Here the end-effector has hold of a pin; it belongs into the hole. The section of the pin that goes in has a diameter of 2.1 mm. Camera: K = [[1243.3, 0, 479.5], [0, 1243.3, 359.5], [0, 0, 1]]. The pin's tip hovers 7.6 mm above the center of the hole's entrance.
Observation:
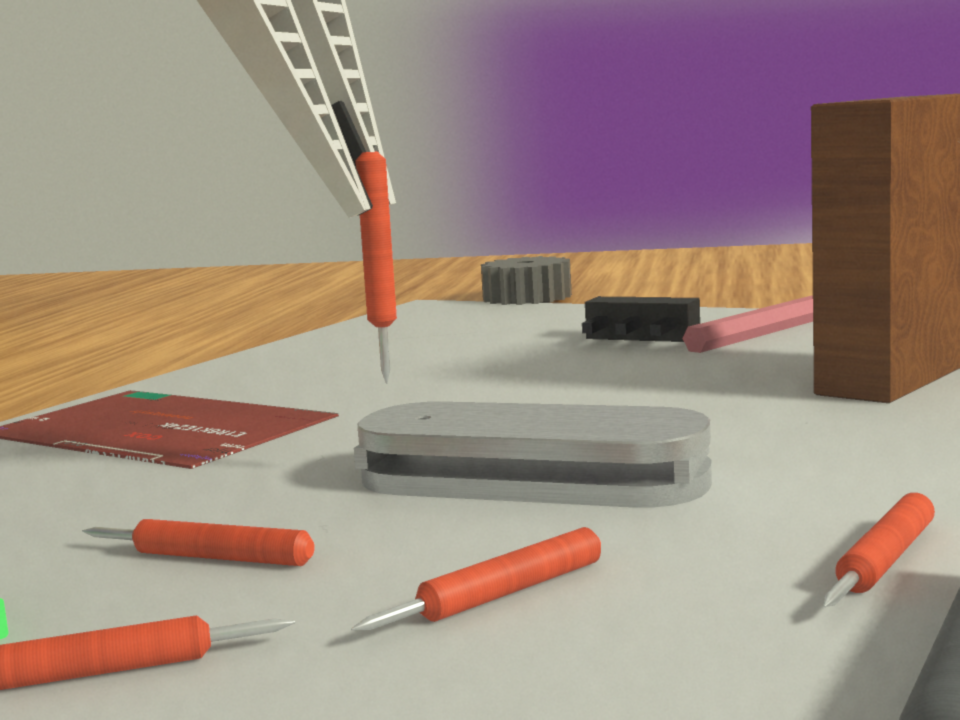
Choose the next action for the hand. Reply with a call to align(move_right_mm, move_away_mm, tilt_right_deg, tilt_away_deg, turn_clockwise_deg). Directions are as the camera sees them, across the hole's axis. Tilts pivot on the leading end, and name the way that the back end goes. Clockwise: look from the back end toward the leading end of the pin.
align(7.5, -3.4, 0, 0, 0)
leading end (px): (386, 383)
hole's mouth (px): (423, 417)
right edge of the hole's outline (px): (429, 417)
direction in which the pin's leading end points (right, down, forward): [0.05, 0.98, 0.20]
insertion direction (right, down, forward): [0.06, 0.98, 0.20]
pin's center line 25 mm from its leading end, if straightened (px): (377, 272)
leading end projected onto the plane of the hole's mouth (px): (389, 416)
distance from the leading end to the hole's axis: 8 mm
